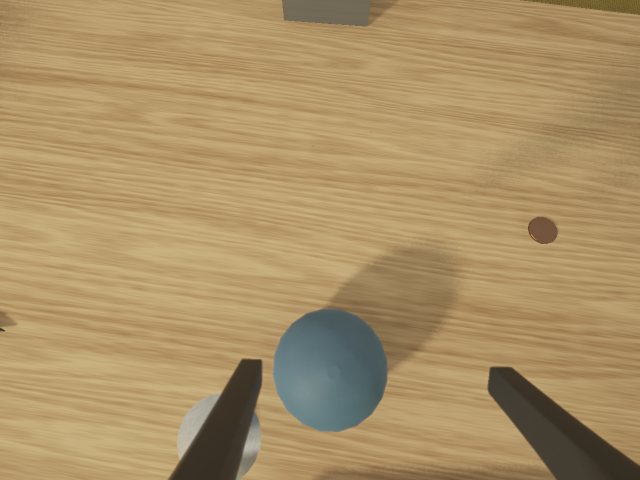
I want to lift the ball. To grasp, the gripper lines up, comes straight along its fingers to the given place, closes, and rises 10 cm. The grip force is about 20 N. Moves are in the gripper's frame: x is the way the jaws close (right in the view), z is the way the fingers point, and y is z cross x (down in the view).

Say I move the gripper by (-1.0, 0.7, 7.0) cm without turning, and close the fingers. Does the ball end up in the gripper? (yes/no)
no
